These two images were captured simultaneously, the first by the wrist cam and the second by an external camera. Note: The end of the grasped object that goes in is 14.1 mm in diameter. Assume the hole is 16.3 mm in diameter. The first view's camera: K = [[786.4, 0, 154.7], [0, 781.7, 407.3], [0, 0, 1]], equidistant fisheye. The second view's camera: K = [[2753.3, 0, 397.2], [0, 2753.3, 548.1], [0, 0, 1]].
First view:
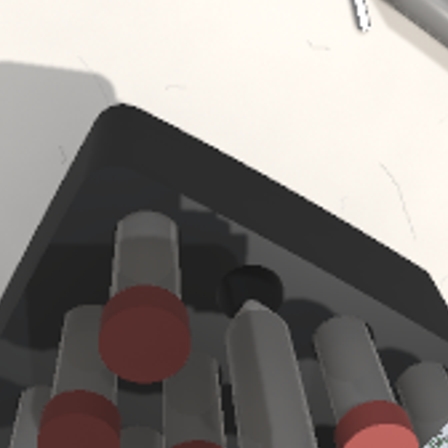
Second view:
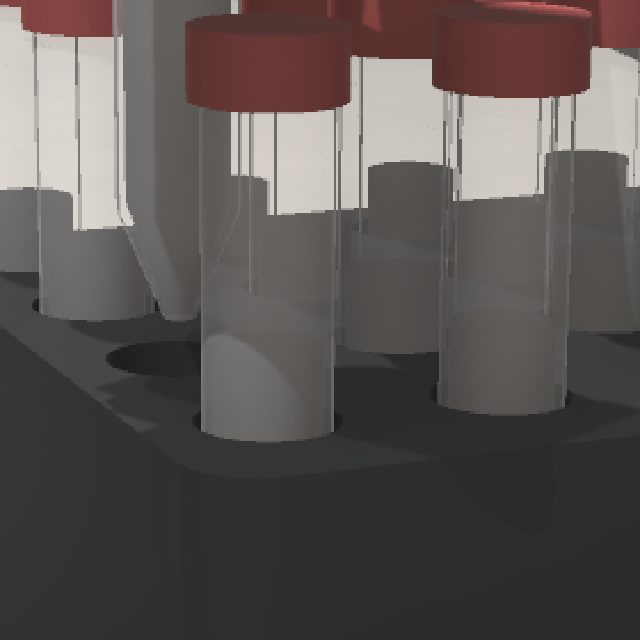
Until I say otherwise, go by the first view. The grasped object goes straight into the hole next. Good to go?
Yes. It's lined up and straight, so slide it straight in.
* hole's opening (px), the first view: [250, 294]
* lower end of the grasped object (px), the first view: [251, 306]
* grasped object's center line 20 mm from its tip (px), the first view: [261, 355]
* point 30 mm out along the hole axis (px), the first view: [264, 368]
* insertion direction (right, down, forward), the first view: [0.00, -0.62, 0.78]
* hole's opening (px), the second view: [176, 358]
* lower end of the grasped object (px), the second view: [179, 317]
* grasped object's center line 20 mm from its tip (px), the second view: [178, 144]
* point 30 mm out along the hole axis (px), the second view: [173, 98]
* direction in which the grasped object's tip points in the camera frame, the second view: [-0.02, 0.95, 0.31]
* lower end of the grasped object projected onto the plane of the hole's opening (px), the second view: [179, 358]
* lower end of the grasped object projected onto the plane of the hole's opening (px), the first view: [249, 296]
